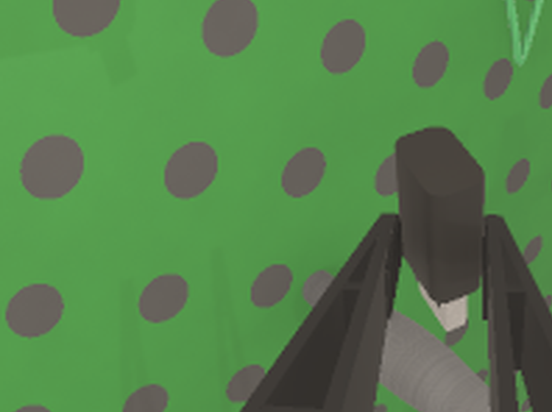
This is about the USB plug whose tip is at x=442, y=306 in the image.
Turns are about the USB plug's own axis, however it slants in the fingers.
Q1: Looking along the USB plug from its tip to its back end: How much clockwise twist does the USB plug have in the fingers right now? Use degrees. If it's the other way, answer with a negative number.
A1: 29

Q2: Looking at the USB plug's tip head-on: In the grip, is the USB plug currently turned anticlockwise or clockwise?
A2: Clockwise
